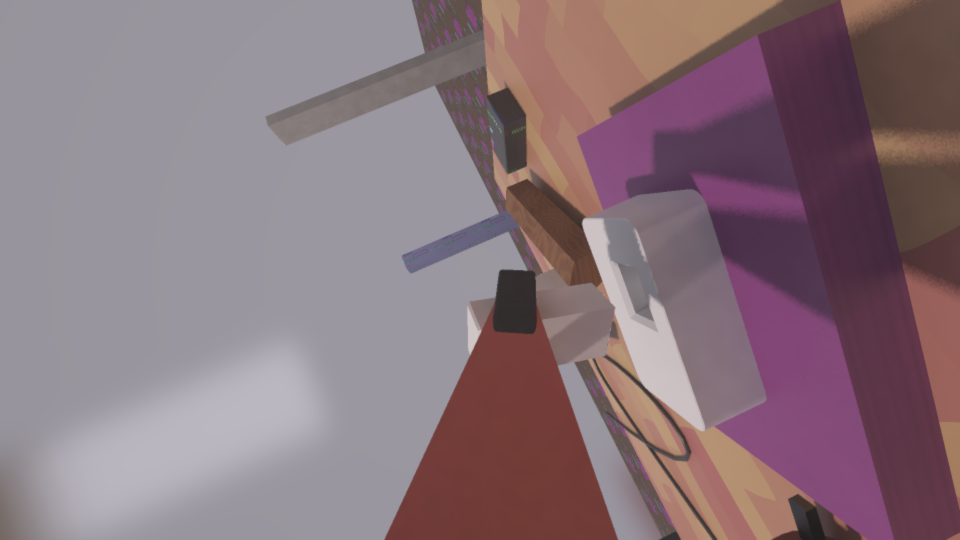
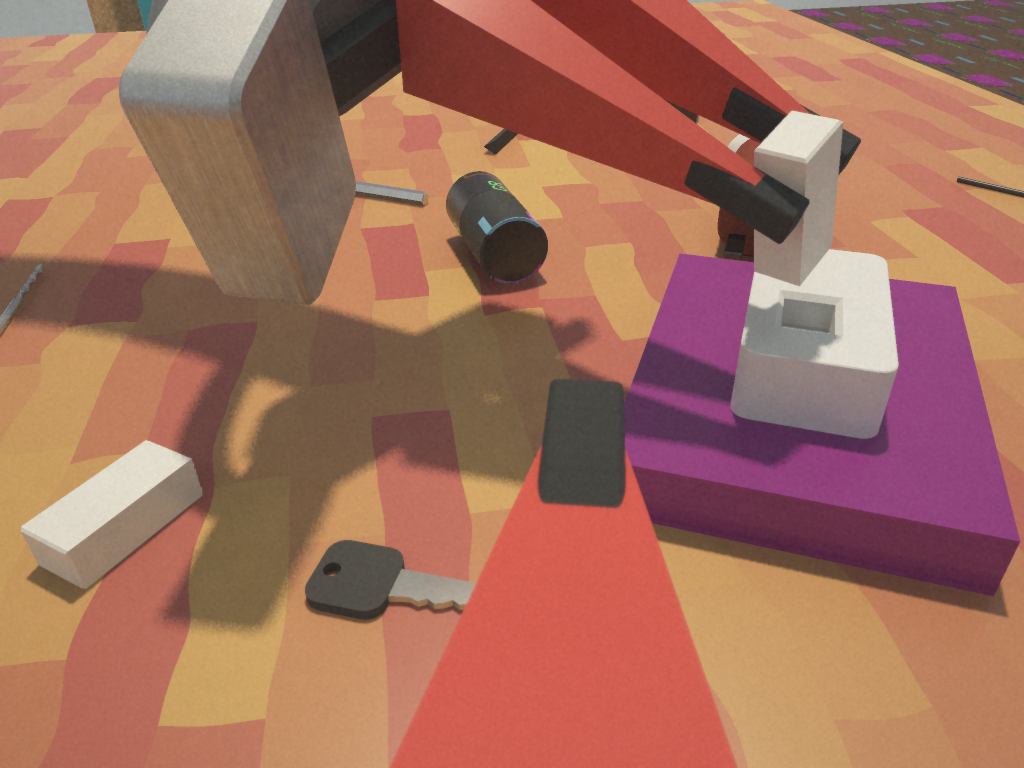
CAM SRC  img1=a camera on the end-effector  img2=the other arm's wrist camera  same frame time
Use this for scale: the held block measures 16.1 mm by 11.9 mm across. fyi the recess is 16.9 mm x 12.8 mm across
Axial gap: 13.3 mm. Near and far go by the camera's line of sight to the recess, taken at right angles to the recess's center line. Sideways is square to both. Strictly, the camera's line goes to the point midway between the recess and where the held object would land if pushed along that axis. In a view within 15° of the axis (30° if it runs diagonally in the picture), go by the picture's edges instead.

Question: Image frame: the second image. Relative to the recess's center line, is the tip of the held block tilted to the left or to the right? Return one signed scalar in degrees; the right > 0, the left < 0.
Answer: 6
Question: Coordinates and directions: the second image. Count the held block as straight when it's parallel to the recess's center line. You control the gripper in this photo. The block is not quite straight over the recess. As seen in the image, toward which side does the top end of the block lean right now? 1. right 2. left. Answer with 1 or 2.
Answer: 2
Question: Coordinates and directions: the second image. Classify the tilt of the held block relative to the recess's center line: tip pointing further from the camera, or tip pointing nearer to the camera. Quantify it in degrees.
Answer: Further, 17°
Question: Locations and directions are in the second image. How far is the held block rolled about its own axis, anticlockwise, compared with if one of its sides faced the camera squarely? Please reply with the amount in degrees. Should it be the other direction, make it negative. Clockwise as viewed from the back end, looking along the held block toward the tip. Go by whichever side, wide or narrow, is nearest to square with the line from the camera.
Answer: -26
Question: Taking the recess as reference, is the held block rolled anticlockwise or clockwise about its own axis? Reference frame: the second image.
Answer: Clockwise
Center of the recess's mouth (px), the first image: [632, 294]
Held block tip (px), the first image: [600, 318]
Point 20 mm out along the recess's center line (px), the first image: [570, 322]
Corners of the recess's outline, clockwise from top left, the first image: [612, 265], [633, 270], [653, 326], [630, 315]
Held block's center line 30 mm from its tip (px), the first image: [494, 337]
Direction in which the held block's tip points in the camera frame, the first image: [0.97, -0.13, 0.22]
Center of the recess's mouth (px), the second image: [809, 311]
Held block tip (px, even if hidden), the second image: [792, 260]
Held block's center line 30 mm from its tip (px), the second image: [797, 157]
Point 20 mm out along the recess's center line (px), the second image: [826, 238]
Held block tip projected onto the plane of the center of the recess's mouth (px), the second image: [783, 308]
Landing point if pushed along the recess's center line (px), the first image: [643, 298]
